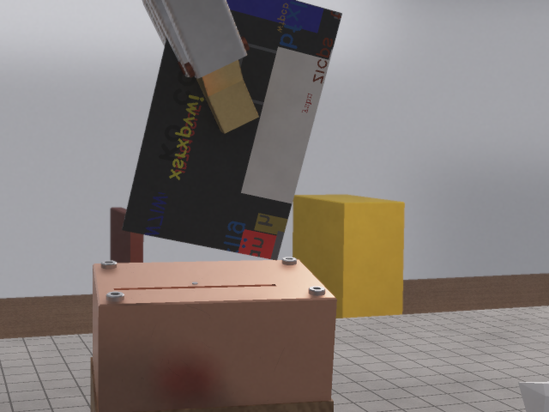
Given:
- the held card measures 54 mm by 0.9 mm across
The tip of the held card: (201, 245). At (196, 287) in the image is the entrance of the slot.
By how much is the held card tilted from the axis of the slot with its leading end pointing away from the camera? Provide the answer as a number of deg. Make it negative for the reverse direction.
-1

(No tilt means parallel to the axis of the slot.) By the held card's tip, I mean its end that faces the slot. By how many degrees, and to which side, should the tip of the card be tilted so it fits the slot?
12° to the right
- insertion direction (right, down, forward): [-0.04, 0.98, 0.20]
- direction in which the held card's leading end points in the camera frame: [-0.25, 0.95, 0.16]
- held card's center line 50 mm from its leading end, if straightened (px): (205, 96)
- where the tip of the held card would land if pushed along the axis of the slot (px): (200, 287)
